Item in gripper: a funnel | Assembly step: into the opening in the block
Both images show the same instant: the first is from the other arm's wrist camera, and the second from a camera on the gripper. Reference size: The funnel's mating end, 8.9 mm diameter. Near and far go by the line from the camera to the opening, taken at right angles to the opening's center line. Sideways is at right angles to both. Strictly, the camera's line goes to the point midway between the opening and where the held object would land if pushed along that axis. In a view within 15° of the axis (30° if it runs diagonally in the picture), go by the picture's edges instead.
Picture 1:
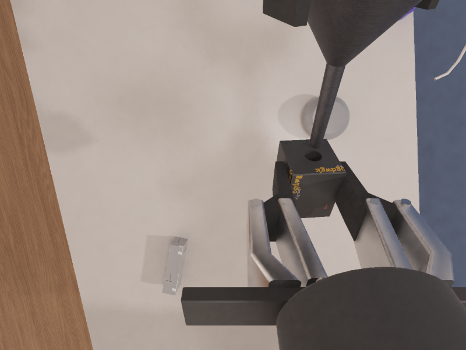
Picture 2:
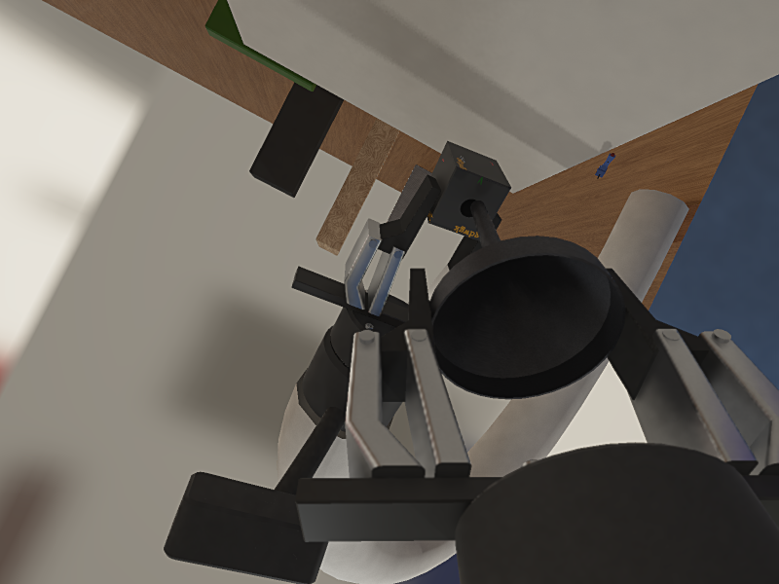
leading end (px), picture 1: (314, 145)
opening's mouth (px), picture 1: (313, 155)
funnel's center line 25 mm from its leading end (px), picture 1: (324, 106)
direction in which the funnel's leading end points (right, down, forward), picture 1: [-0.01, 0.74, 0.68]
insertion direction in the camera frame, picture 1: [-0.01, 0.74, 0.68]
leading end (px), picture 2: (477, 206)
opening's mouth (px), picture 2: (470, 208)
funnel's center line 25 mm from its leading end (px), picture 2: (486, 231)
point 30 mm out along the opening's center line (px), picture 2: (480, 237)
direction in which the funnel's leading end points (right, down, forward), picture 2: [-0.01, -0.59, 0.81]
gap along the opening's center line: 5.0 mm
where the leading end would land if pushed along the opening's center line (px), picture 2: (475, 202)
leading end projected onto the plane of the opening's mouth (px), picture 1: (313, 151)
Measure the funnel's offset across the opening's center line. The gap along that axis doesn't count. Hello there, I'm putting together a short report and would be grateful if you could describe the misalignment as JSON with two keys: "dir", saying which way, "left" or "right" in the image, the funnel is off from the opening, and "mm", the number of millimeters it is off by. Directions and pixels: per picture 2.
{"dir": "right", "mm": 3.6}
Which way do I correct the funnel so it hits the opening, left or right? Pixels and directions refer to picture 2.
left
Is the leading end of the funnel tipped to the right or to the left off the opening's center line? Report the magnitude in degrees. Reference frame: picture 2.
0.2° right
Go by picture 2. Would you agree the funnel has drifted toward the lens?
Yes
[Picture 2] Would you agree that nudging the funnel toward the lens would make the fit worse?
Yes
